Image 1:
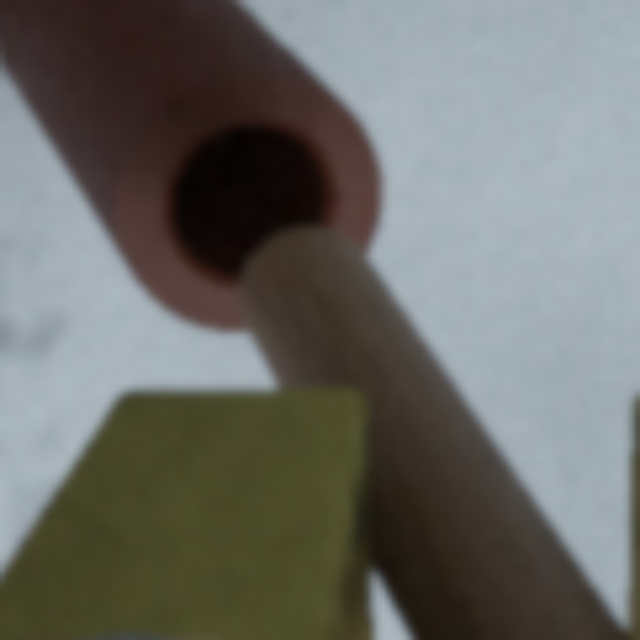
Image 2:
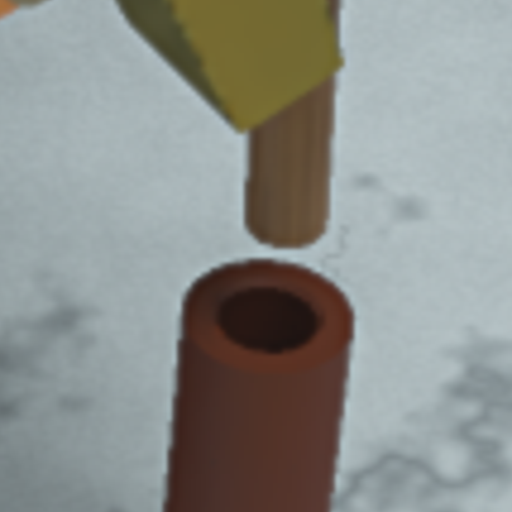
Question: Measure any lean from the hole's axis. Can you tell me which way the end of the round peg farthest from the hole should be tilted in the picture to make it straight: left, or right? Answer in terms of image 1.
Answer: Right
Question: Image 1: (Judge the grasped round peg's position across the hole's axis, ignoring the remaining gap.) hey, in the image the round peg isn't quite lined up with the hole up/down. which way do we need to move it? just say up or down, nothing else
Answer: up
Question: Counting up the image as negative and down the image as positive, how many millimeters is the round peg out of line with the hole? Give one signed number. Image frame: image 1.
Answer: +1 mm
